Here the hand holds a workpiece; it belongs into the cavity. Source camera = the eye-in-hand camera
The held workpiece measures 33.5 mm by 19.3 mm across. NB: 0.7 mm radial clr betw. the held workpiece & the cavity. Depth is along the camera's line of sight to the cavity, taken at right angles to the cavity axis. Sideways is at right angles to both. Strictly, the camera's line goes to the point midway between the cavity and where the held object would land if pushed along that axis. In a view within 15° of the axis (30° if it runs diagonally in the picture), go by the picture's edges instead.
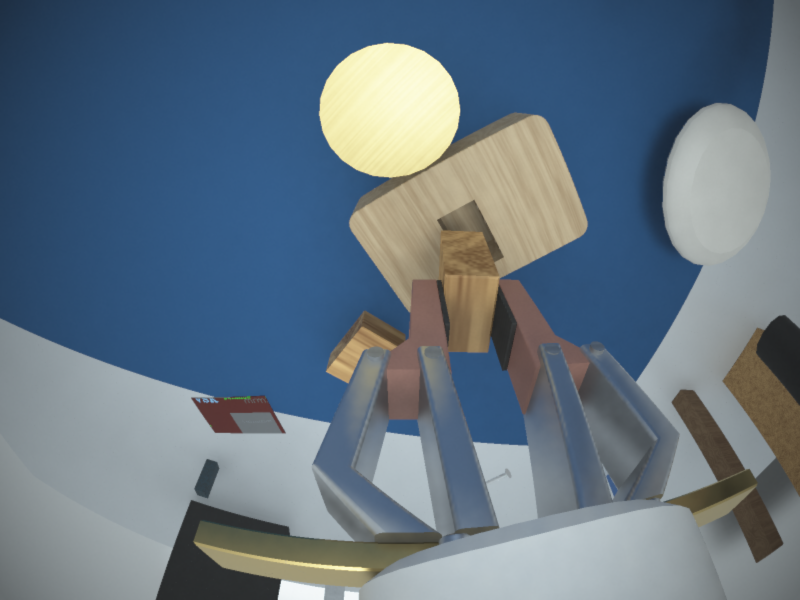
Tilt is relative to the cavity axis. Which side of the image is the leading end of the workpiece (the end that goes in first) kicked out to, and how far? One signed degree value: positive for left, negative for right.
-2.7°

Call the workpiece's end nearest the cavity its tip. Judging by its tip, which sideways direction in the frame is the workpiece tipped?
Right

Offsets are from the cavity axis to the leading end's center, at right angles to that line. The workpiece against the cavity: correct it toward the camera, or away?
toward the camera

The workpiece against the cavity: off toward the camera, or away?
away

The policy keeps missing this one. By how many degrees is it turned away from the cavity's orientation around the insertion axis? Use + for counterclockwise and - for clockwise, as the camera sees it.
-31.1°

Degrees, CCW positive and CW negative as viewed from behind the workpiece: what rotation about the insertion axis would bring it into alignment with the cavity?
31.1°

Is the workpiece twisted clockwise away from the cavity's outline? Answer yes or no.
Yes

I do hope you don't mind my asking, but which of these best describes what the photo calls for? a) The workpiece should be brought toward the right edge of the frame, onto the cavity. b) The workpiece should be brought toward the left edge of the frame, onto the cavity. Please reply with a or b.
a

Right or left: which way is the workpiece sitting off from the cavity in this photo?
left

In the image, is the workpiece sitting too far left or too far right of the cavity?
Left

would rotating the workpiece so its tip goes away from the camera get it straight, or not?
no

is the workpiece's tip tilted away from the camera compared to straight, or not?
yes
